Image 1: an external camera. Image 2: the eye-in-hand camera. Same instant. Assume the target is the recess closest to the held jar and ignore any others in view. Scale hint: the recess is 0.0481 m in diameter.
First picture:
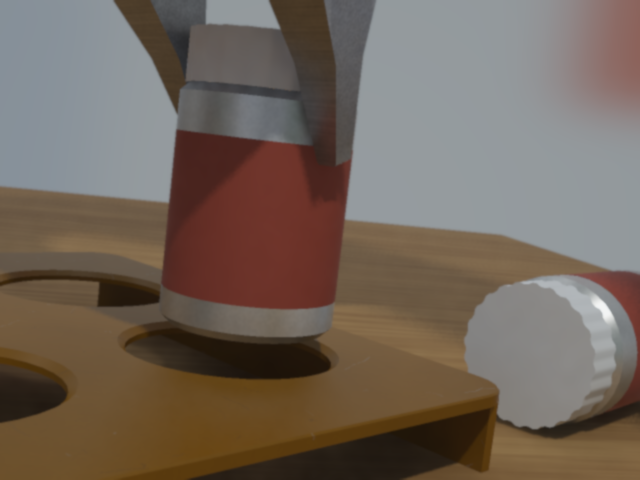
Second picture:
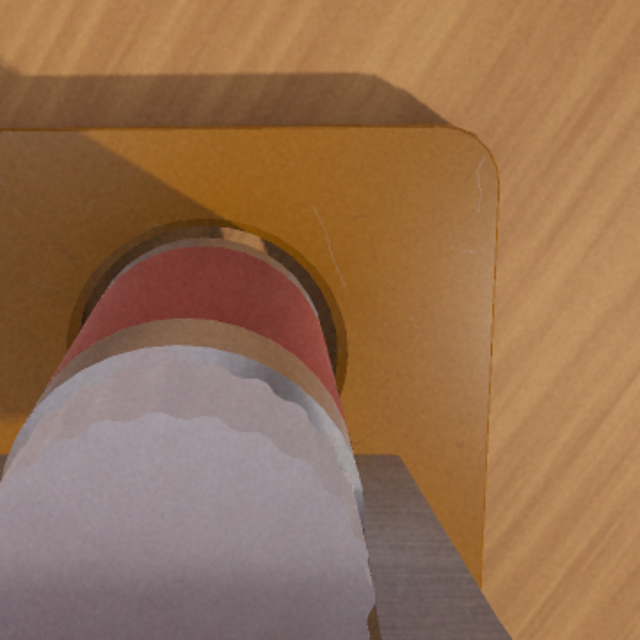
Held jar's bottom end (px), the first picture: x=245, y=323
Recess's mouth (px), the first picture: x=229, y=346
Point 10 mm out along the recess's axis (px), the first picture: x=234, y=304
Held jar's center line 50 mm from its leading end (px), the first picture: x=268, y=110
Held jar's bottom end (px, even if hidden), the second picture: x=206, y=348
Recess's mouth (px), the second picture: x=207, y=356
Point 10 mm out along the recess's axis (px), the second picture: x=204, y=378
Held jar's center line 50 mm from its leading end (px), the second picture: x=182, y=508
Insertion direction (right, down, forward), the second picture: [0.00, -0.18, 0.98]
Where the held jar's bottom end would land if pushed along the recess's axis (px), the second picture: x=208, y=337
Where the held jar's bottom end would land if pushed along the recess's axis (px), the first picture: x=242, y=345
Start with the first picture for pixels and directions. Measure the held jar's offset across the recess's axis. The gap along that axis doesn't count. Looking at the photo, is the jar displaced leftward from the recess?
No
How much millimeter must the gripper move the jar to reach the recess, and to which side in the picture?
3.0 mm to the left
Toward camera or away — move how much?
2.2 mm toward the camera.
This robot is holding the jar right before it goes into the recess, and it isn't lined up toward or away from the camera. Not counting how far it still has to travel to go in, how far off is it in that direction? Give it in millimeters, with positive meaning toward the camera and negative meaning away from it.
-2.2 mm
